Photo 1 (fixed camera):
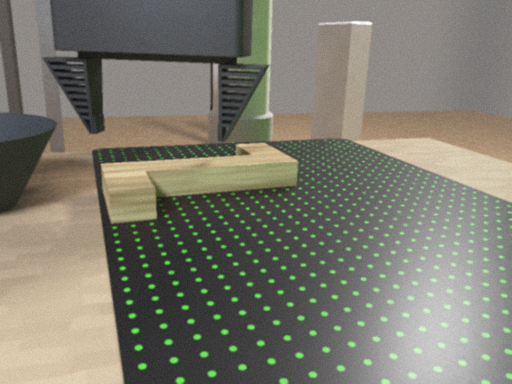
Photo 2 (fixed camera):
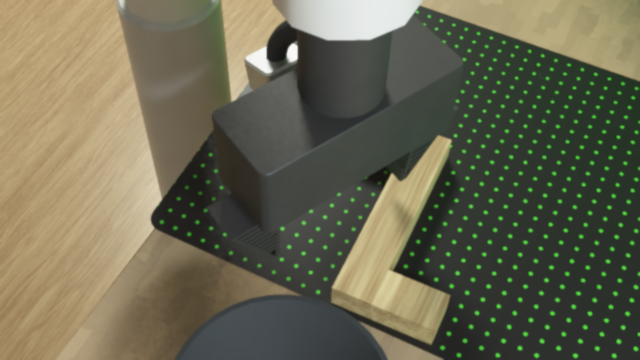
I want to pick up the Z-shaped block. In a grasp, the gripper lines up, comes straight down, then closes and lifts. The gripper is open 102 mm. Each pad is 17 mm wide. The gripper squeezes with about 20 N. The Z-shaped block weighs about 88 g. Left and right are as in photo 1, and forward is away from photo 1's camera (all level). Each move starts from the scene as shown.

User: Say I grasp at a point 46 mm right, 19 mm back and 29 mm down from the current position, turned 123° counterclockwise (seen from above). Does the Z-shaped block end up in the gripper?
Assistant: Yes.

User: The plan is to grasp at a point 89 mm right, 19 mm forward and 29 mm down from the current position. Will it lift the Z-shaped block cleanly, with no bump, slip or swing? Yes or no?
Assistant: Yes

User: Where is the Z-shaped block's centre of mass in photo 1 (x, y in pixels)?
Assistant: (203, 175)
